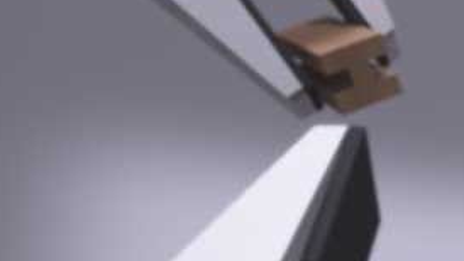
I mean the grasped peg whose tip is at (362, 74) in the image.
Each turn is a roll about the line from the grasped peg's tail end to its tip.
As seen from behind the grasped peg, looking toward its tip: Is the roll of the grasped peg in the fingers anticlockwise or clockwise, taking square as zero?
Anticlockwise
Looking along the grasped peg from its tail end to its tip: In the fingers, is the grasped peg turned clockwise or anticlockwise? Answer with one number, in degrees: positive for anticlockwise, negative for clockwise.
+13
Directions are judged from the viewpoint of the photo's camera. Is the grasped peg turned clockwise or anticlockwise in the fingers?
Clockwise
